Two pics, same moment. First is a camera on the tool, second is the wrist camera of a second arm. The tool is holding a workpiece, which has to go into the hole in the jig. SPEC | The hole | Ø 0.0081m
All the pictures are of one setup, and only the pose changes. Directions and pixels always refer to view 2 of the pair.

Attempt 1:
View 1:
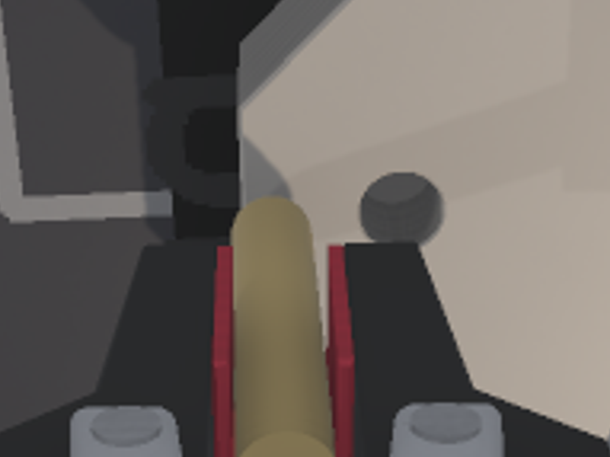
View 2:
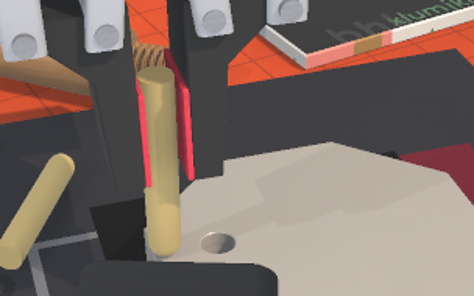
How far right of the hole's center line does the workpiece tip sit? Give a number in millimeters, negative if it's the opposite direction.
-12.2
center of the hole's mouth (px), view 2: (218,242)

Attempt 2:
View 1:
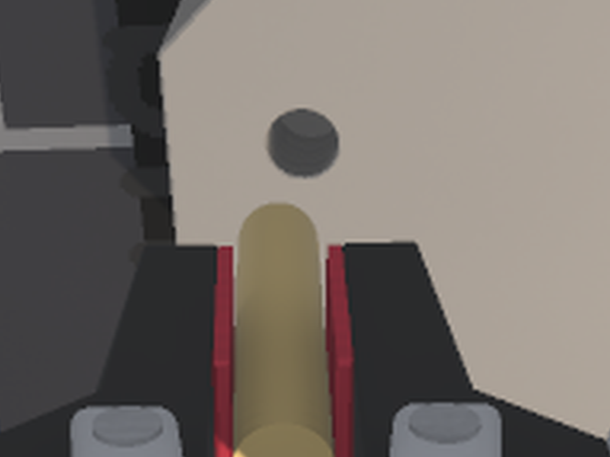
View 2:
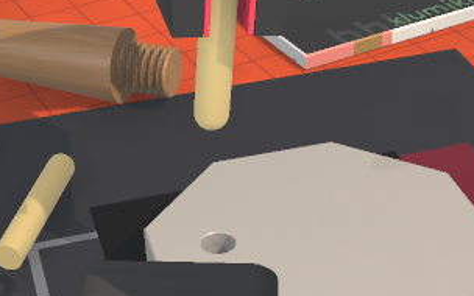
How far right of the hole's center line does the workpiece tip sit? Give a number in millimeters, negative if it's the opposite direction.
-0.5
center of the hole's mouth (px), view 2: (218,242)

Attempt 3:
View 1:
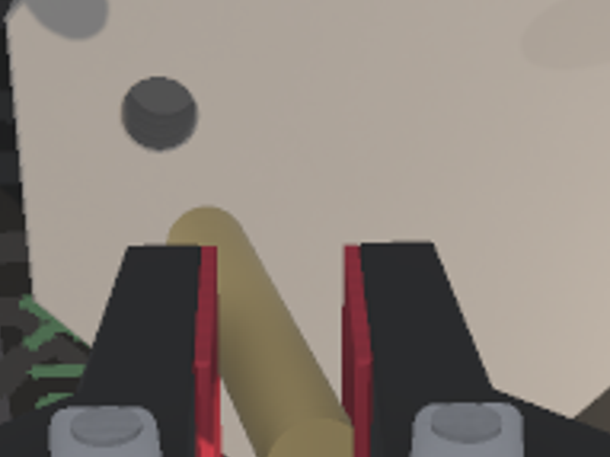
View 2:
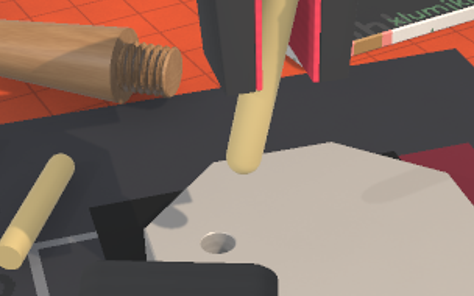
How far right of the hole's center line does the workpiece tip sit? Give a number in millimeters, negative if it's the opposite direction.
5.6
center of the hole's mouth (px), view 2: (218,242)

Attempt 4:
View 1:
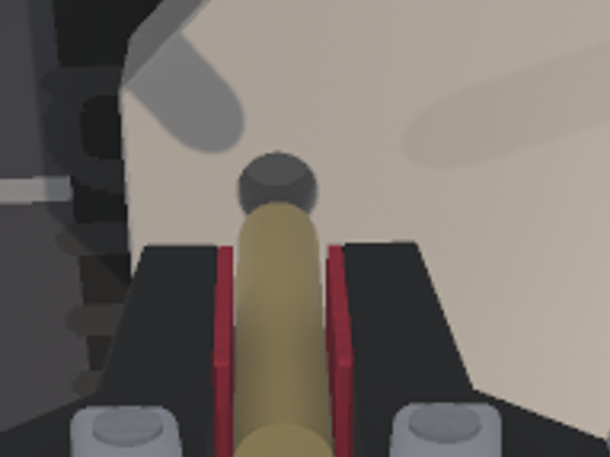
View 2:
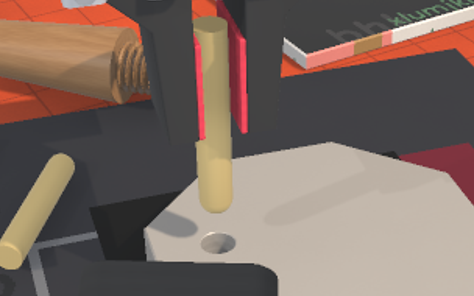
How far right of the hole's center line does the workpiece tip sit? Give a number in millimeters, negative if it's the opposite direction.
0.0
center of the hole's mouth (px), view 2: (218,242)

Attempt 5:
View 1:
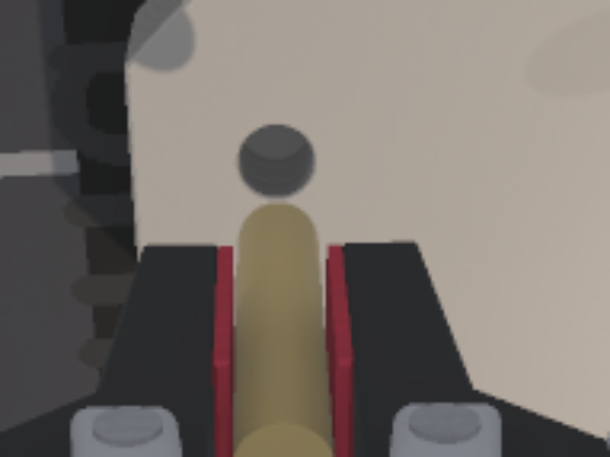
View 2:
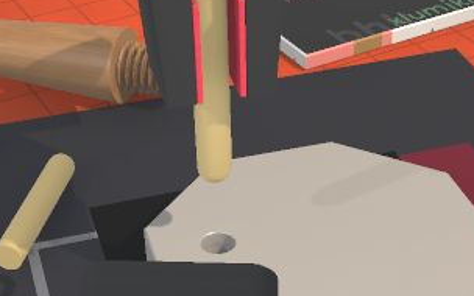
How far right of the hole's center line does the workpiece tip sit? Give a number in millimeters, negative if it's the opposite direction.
0.0
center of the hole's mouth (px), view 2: (218,242)
